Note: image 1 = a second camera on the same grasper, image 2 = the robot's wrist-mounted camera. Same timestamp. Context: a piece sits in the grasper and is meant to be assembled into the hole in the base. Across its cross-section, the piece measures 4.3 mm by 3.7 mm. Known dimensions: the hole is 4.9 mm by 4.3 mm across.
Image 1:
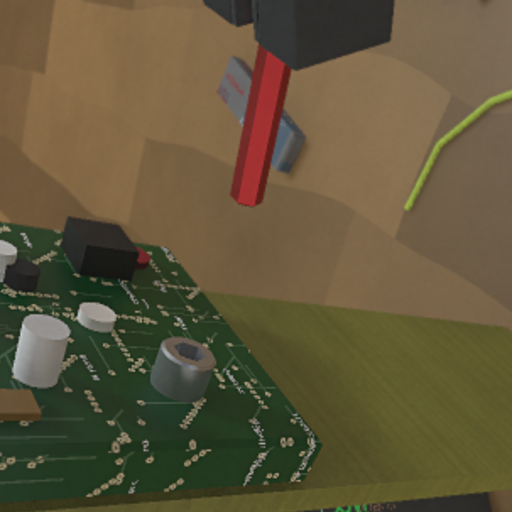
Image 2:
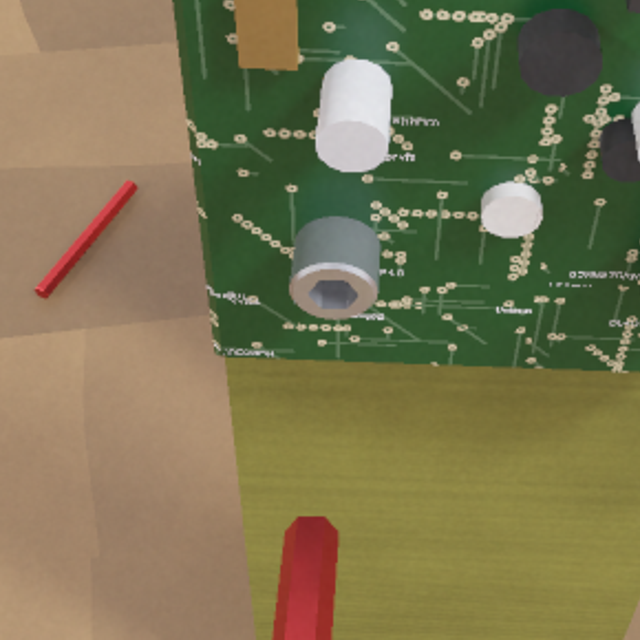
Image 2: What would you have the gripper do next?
Swing the piece's tail end 10° away from the viewer, pivoting on its tip. Then guide it straight in.
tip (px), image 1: [245, 200]
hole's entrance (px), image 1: [189, 351]
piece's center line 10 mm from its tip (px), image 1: [262, 120]
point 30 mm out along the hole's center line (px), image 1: [264, 149]
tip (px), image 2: [312, 529]
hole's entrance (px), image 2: [333, 294]
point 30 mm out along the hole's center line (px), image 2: [304, 614]
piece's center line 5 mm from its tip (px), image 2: [306, 585]
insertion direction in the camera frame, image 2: [0.00, -0.67, 0.74]
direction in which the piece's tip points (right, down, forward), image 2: [-0.02, -0.53, 0.85]
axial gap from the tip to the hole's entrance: 0.023 m
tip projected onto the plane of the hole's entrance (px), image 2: [333, 294]
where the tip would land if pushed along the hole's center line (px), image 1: [189, 351]
